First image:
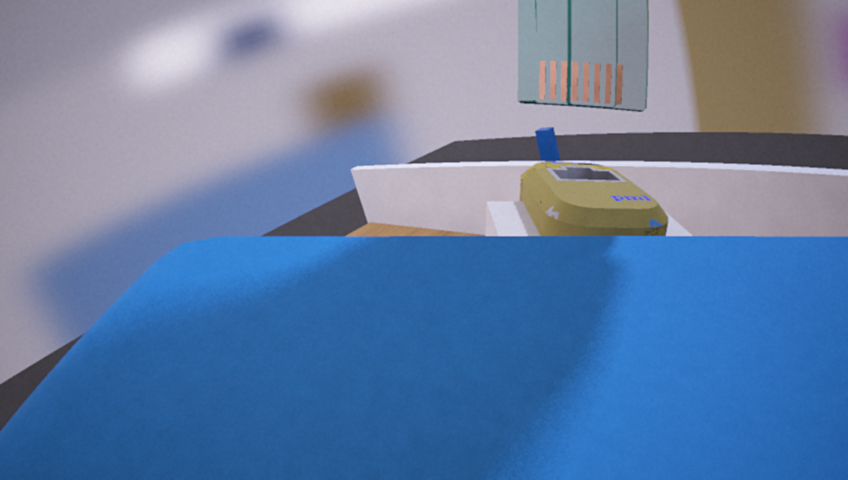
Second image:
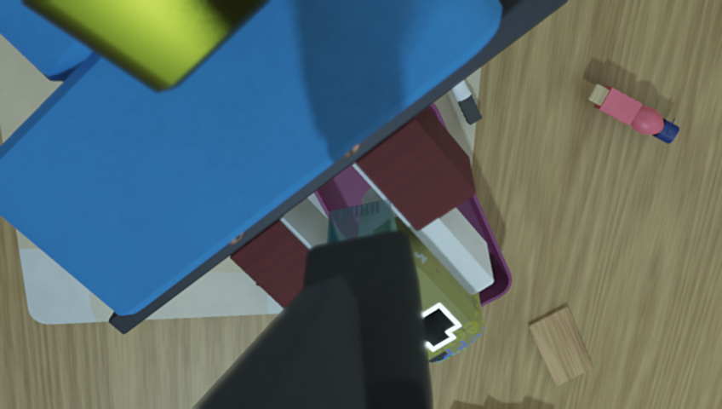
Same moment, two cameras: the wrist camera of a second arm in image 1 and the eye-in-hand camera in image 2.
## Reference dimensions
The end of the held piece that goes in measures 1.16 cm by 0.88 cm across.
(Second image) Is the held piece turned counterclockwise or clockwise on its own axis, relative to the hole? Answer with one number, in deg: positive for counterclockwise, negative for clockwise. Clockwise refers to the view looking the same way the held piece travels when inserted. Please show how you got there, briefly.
Across its tip, its midline runs from (333, 224) to (392, 212)
Matched to the hole, that would run from (340, 234) to (386, 201)
So it's rolled about 27° clockwise
=> -27
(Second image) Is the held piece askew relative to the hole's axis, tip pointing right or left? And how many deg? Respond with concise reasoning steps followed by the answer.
Tip at (363, 218)
30 mm back along its center line: (363, 327)
If it were straight, that would be at (353, 318)
The difference has a component of 10.4 px right
At about 6.56 px/mm, that's 10.4 / 6.56 = 1.6 mm
Its rear end leans asin(1.6 / 30) = 3° that way, so its tip points left
=> 3 degrees left
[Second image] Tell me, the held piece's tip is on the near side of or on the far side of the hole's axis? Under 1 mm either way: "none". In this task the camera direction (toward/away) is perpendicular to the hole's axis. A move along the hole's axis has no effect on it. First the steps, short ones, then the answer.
The second image: tip at (363, 218), hole at (428, 328)
The first image: tip at (585, 106), hole at (585, 175)
Let g be the gap along the axis, d the offset away from the second image's camera, and s the offset to the right in the second image
s ≈ -14.0 mm
In the second image it looks -21.0 mm out along the axis: 0.64 g + 0.77 d + 0.05 s = -21.0
In the first image it looks 6.5 mm out along the axis: 0.97 g + 0.23 d + 0.08 s = 6.5
Solving: g = 17.6 mm, d = -41.0 mm
=> Near side
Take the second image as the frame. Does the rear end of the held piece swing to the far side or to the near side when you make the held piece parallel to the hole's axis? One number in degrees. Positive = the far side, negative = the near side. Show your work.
If it were straight, the held piece would be seen about 30° from end-on
It's seen about 34° from end-on
Its rear end leans 34 - 30 = 4° to the far side, so its tip points to the near side
=> -4
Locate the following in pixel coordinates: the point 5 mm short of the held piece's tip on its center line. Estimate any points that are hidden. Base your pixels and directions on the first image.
(586, 54)
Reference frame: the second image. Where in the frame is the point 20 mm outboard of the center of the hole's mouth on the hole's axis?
(431, 388)
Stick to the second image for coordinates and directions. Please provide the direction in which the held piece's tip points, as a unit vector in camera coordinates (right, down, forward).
[0.00, -0.54, 0.84]
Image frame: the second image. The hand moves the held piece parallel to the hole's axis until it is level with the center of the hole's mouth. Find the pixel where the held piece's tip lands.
(367, 177)
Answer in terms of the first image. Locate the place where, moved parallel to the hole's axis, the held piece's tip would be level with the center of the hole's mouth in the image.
(568, 273)
